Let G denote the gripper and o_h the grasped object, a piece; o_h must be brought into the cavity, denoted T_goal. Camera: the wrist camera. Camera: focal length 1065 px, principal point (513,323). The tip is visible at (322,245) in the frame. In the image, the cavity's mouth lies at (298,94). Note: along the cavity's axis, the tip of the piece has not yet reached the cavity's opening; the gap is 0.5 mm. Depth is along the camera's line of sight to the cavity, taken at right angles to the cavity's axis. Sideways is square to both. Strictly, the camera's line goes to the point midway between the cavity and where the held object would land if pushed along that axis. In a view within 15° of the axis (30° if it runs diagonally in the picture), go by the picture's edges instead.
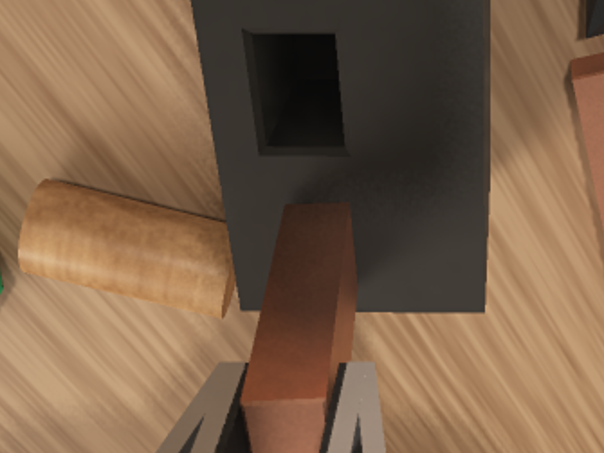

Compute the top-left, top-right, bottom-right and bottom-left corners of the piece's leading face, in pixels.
(288,205), (347,203), (355,283), (298,286)
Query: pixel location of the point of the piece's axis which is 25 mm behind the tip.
(311,318)
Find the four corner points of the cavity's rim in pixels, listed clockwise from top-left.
(249,35), (334,36), (344,150), (265,149)
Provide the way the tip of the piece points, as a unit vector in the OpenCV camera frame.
[-0.07, -0.56, 0.82]
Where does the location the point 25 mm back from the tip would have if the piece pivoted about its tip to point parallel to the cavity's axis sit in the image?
(301,318)
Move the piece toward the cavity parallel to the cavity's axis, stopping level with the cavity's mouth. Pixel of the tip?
(322,244)
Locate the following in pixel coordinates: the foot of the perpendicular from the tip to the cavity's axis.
(298,95)
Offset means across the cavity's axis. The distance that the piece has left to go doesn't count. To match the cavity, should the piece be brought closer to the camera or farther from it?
Closer
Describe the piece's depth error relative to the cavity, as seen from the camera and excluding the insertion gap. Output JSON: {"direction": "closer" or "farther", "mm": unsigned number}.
{"direction": "farther", "mm": 27.8}
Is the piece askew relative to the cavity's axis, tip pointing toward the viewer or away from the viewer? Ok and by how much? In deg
1.6° away
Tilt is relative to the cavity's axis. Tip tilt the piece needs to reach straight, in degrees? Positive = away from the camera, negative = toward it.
-1.6°
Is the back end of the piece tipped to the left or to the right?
right
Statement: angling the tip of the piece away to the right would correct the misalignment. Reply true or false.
true
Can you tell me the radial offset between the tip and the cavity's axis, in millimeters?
30.7
